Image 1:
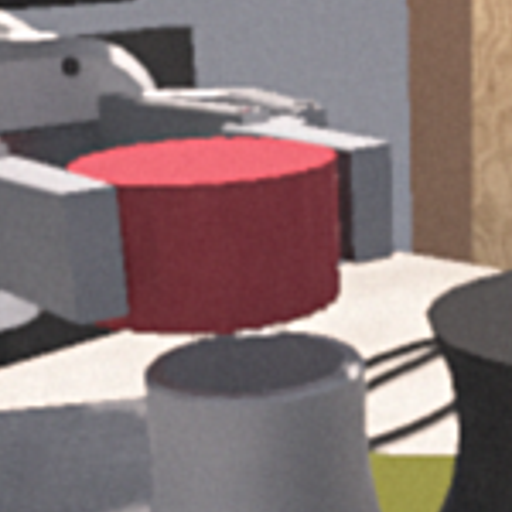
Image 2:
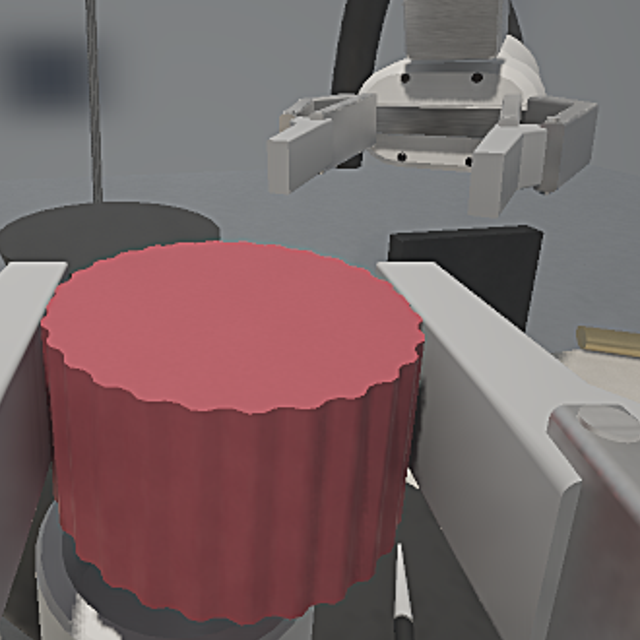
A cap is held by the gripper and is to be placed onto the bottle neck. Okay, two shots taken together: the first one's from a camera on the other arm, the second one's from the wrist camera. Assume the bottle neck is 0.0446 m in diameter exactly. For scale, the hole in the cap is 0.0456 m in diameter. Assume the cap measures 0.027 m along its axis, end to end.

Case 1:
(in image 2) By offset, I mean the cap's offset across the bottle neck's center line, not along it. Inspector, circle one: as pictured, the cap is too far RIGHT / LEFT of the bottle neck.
Right
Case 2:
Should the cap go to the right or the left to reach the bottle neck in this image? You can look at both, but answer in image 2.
The left
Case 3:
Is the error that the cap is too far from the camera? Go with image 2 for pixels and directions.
No
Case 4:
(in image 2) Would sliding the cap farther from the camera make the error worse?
No
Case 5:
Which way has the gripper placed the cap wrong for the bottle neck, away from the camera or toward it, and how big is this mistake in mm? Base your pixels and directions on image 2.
Toward the camera, 2.1 mm.
